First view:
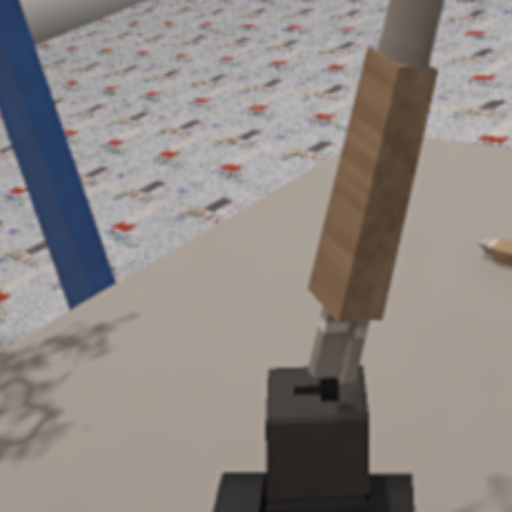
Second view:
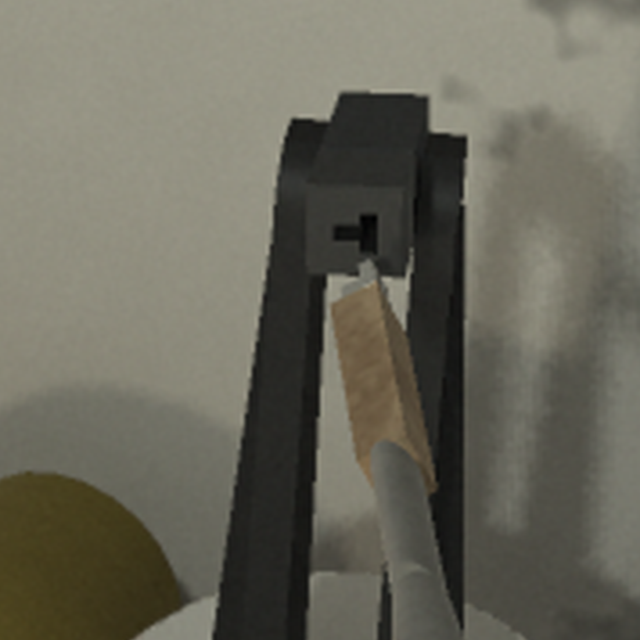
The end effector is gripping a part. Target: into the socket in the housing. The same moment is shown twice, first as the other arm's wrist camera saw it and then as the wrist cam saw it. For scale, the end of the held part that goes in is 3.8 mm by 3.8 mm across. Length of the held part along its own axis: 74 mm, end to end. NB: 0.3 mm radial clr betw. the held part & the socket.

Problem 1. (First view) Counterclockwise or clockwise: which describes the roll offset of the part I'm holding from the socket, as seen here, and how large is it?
Counterclockwise, 26.0°.
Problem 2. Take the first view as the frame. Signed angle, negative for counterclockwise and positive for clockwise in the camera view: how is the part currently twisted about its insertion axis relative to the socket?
-26.0°
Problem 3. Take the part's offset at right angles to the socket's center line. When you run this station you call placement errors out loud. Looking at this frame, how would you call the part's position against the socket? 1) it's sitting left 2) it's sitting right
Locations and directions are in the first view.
2
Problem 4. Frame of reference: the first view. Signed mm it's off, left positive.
-1.1 mm
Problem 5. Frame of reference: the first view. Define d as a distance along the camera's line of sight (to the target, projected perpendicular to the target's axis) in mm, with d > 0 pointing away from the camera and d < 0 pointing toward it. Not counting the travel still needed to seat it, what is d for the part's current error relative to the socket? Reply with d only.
-3.3
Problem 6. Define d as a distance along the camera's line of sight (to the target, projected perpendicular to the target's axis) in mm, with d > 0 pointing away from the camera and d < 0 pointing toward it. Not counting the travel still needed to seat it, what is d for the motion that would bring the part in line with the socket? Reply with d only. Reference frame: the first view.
3.3
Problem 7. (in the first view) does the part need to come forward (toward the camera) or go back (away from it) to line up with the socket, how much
back, 3.3 mm
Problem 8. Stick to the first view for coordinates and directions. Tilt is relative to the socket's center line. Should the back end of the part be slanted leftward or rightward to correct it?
It should be slanted leftward.
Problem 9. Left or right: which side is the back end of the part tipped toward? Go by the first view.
Right
